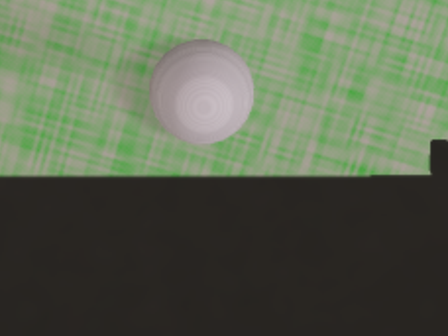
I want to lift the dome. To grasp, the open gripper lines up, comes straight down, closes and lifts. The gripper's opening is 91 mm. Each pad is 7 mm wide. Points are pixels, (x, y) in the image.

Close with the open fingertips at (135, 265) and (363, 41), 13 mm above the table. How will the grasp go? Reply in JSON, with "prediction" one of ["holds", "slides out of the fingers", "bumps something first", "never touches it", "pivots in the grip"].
{"prediction": "never touches it"}
